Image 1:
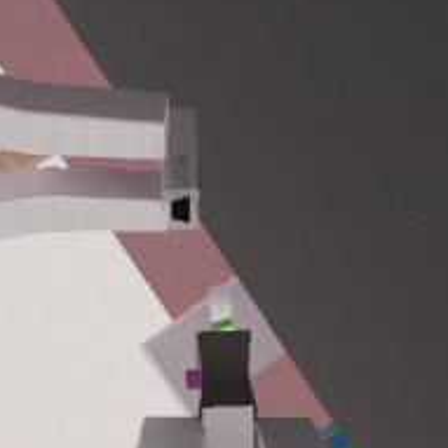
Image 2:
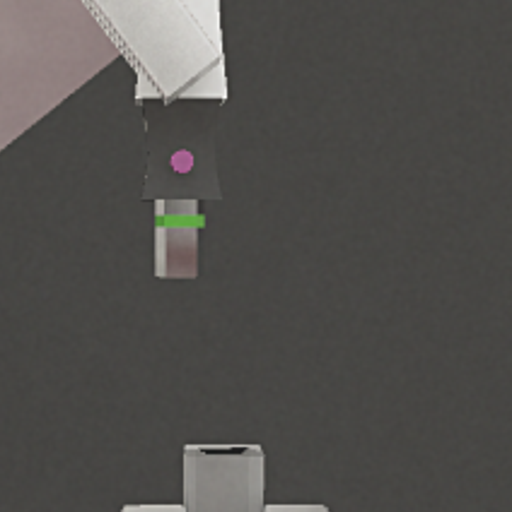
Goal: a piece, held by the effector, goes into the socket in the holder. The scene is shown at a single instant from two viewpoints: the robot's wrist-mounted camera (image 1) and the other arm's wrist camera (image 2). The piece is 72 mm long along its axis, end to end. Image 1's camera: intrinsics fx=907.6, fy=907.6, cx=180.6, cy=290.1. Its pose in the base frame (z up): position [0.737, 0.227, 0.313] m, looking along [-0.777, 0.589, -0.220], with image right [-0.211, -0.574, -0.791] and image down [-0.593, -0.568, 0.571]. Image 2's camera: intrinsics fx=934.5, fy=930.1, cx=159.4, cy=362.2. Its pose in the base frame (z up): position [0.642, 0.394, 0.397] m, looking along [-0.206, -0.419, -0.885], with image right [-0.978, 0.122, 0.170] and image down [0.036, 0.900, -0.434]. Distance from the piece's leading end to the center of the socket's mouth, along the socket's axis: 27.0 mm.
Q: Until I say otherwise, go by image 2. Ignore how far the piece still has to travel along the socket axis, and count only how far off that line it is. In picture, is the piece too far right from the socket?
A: No
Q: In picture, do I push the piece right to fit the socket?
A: Yes
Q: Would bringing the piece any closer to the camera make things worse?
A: No
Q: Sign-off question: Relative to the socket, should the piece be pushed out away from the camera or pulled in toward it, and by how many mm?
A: In toward the camera, 6.1 mm
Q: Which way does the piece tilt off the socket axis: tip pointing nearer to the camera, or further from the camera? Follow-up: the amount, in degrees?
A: 0.0 degrees
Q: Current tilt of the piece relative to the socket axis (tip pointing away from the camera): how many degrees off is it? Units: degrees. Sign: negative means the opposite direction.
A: 0.0
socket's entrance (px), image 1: [180, 210]
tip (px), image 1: [219, 294]
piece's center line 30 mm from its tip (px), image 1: [228, 443]
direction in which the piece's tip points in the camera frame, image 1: [-0.02, -0.79, 0.61]
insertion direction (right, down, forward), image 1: [-0.02, -0.79, 0.61]
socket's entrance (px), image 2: [223, 450]
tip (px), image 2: [180, 277]
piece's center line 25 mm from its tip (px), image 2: [180, 116]
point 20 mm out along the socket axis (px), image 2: [224, 325]
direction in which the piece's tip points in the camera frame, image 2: [0.00, 0.99, 0.16]
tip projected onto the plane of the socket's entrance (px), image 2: [180, 441]
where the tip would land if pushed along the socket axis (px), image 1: [212, 186]
